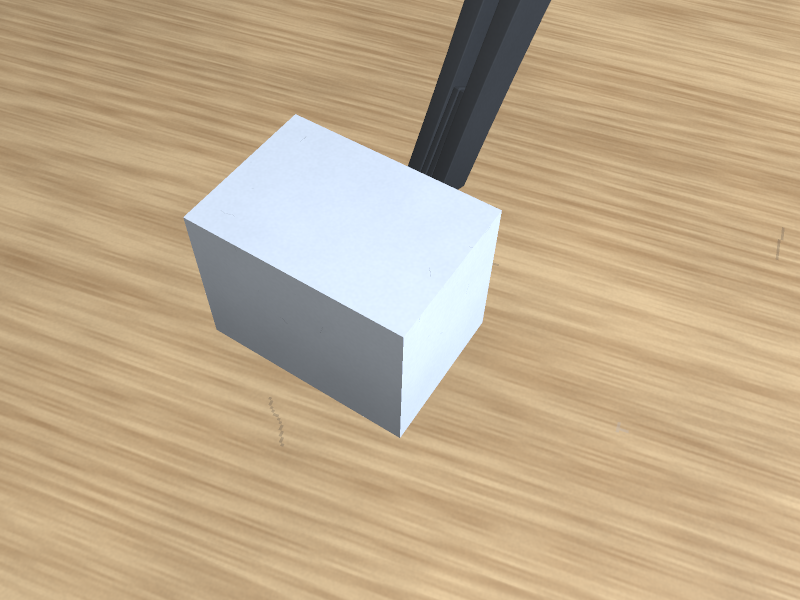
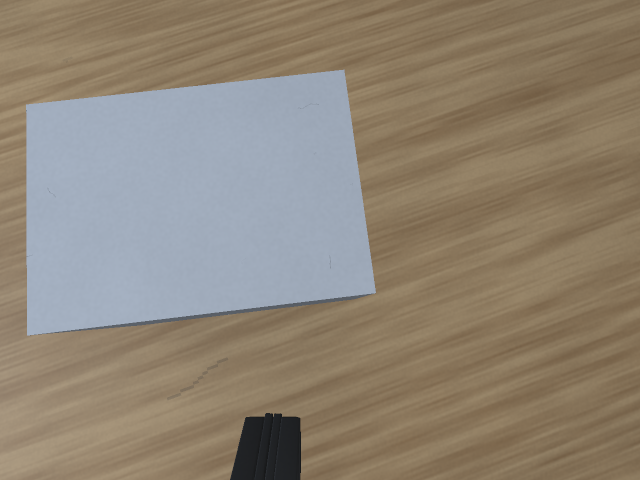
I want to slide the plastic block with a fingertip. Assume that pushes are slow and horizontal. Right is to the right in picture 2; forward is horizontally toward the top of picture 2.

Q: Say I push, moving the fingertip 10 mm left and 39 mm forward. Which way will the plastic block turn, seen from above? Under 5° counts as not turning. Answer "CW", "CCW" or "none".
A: none

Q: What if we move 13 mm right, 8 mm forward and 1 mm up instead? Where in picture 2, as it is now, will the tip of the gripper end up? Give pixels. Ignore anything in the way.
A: (329, 396)

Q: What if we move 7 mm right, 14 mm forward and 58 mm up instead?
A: (285, 458)
